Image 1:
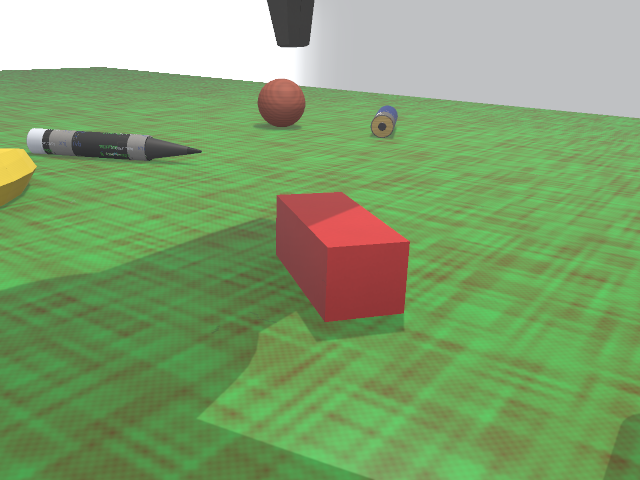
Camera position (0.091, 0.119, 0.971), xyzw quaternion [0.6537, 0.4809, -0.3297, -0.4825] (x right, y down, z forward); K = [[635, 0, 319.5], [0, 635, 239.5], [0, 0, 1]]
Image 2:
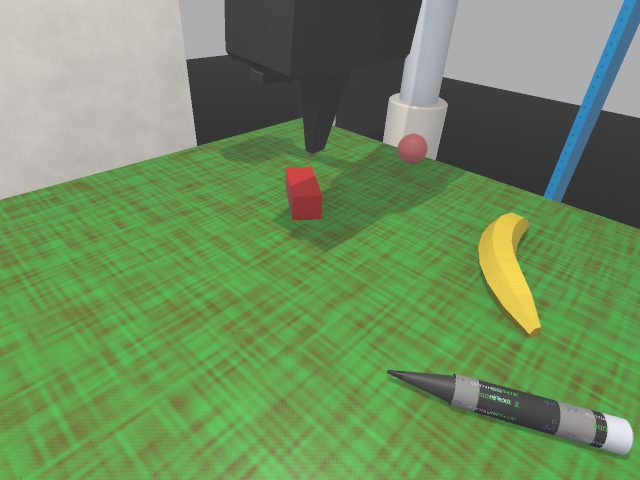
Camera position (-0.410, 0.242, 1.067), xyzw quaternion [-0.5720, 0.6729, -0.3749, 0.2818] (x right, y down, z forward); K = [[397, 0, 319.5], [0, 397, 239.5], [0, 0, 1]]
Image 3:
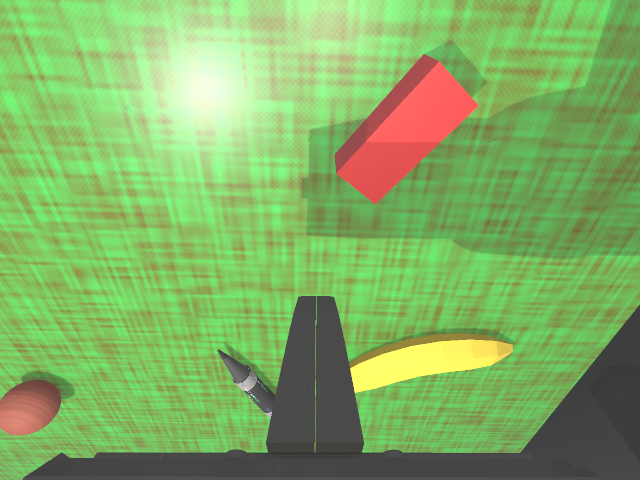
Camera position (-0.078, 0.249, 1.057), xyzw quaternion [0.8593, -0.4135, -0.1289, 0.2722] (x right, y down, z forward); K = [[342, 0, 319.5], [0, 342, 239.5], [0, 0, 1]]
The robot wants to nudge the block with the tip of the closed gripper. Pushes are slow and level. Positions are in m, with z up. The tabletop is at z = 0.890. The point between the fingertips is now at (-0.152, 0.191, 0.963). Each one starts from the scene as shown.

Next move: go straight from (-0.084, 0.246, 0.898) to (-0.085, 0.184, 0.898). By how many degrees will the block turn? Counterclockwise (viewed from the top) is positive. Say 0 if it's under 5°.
-45

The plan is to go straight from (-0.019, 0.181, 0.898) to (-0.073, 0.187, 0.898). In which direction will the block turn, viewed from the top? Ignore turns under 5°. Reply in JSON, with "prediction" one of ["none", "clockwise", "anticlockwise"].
{"prediction": "none"}

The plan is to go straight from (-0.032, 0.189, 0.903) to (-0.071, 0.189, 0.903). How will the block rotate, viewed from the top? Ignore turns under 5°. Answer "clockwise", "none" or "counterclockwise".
none

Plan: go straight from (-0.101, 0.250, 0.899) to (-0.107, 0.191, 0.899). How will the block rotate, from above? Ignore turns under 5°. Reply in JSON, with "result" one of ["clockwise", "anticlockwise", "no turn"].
{"result": "anticlockwise"}

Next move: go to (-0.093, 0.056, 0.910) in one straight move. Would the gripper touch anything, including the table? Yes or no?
No

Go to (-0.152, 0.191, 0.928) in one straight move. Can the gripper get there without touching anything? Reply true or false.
true

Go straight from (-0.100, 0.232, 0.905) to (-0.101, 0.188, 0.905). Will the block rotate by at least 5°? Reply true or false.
true

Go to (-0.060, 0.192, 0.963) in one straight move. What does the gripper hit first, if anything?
Nothing

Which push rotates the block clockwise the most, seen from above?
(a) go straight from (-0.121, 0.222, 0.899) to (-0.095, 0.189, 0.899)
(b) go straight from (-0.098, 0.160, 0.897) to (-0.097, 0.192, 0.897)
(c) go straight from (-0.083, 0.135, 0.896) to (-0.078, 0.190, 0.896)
(b)

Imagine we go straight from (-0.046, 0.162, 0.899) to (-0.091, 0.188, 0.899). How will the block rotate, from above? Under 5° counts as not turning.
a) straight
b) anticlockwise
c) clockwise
b

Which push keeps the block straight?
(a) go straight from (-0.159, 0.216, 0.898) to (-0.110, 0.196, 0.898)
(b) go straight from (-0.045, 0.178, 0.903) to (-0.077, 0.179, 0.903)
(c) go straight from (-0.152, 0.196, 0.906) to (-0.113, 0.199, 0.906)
(a)
